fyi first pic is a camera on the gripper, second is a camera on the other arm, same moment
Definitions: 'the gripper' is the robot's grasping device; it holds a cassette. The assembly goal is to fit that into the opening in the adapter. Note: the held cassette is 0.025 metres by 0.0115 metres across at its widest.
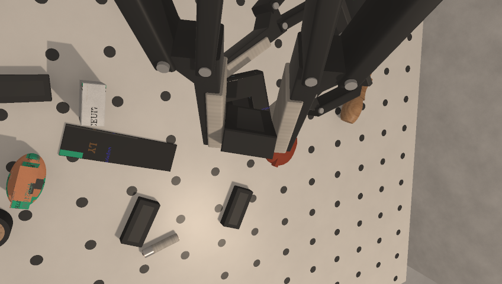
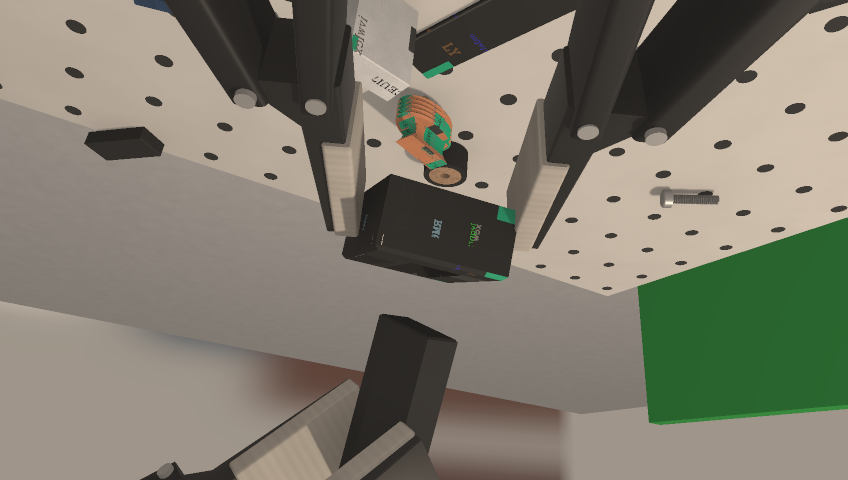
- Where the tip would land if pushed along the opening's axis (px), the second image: [429, 270]
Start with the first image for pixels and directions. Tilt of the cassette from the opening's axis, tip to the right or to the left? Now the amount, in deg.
Right, 10.3°
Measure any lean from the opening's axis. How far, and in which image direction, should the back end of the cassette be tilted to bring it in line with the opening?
10.3° to the right
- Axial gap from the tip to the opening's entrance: 17 mm
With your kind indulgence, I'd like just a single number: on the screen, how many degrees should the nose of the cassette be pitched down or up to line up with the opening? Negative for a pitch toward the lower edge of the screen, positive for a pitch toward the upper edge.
-2.0°
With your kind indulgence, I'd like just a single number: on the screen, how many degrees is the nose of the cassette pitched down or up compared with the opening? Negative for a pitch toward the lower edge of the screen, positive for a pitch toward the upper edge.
+2.0°
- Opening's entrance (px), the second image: [421, 271]
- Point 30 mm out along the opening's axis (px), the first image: [240, 123]
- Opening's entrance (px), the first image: [232, 113]
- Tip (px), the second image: [417, 326]
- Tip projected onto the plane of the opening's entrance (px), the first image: [242, 111]
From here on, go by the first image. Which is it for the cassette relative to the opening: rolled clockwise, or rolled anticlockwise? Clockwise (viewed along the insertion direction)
Clockwise
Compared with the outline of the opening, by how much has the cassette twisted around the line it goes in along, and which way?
Clockwise, 20.7°.
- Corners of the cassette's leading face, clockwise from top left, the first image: [229, 105], [267, 111], [264, 127], [227, 121]
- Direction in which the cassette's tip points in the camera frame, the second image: [0.26, -0.97, 0.00]
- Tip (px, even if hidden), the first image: [247, 116]
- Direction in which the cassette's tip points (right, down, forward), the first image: [-0.03, -0.30, 0.95]
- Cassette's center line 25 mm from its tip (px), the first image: [247, 127]
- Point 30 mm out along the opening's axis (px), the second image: [401, 366]
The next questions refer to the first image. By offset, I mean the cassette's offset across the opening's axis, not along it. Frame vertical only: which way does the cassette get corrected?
Toward the bottom
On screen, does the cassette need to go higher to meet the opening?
No
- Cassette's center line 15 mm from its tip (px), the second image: [405, 374]
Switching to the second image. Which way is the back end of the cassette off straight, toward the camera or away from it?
Away from the camera, by 10.0°.
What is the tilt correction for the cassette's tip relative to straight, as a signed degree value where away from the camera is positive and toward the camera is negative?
+10.0°
